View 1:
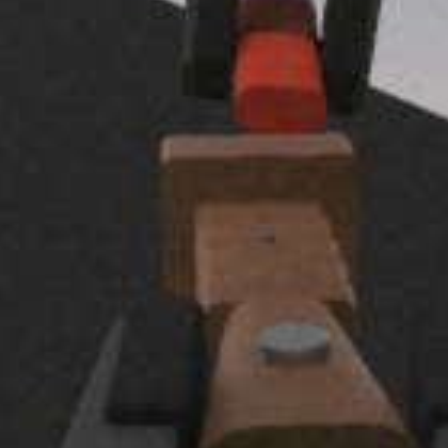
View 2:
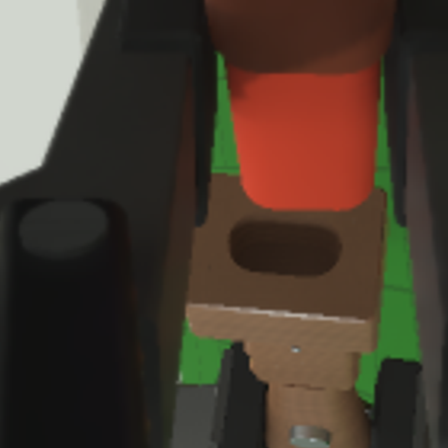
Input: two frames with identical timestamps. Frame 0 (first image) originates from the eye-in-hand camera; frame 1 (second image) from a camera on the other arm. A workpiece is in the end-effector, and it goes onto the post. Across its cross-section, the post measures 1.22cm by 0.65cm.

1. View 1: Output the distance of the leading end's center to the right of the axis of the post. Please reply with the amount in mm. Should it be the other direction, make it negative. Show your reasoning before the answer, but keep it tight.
Leading end at (256, 200), post at (280, 110)
Gap along the axis ≈ 29.9 mm
Pushed straight on, it lands at (255, 128)
Its miss has a component of 25.1 px left
Scale that way ≈ 7.57 px/mm
Offset = 25.1 / 7.57 = 3.3 mm
Answer: -3.3
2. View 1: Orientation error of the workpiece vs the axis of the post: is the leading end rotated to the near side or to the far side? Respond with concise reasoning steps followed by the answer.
Leading end at (256, 200)
50 mm back along its center line: (285, 354)
If it were straight, that would be at (256, 390)
The difference has a component of 34.0 px to the near side
At about 10.81 px/mm, that's 34.0 / 10.81 = 3.1 mm
Its tail end leans asin(3.1 / 50) = 4° that way, so its leading end points to the far side
Answer: Far side
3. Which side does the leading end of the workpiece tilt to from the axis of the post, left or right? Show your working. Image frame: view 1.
Leading end at (256, 200)
50 mm back along its center line: (285, 354)
If it were straight, that would be at (256, 390)
The difference has a component of 29.5 px right
At about 11.87 px/mm, that's 29.5 / 11.87 = 2.5 mm
Its tail end leans asin(2.5 / 50) = 3° that way, so its leading end points left
Answer: Left
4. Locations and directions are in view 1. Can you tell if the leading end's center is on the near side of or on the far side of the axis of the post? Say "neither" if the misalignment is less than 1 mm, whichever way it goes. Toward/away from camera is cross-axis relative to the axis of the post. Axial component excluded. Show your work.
View 1: leading end at (256, 200), post at (280, 110)
View 2: leading end at (284, 244), post at (307, 175)
Let g be the gap along the axis, d the offset away from view 1's camera, and s the offset to the right in view 1
s ≈ -3.3 mm
In view 1 it looks 10.1 mm out along the axis: 0.27 g + 0.96 d + 0.03 s = 10.1
In view 2 it looks 7.3 mm out along the axis: 0.34 g - 0.93 d + 0.17 s = 7.3
Solving: g = 29.5 mm, d = 2.3 mm
Answer: Far side
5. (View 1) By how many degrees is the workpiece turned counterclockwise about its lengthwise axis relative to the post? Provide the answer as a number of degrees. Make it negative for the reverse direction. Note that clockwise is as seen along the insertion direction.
5
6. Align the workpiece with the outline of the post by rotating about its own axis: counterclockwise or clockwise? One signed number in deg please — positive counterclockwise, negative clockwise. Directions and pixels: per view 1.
-5
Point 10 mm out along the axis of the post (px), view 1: (281, 131)
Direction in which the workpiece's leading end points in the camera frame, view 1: [-0.08, -0.27, 0.96]
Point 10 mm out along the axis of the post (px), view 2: (309, 210)
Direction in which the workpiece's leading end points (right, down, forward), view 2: [-0.06, -0.55, -0.83]
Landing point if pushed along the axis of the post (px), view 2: (275, 146)
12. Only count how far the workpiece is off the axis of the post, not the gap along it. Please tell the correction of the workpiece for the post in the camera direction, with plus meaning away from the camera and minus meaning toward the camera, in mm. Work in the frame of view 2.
-3.0 mm
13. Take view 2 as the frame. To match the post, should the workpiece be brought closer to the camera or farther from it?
Closer
